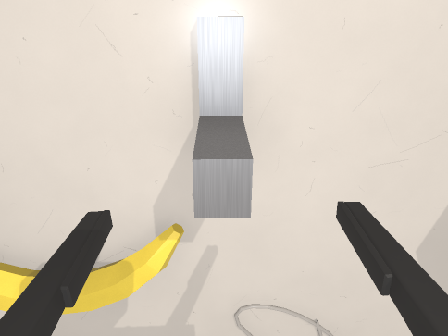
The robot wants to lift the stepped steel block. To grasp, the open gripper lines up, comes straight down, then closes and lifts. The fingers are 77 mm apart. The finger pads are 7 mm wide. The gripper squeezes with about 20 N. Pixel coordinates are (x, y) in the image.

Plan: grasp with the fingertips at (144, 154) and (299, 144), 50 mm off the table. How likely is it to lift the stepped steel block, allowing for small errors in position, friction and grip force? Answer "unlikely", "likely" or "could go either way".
likely
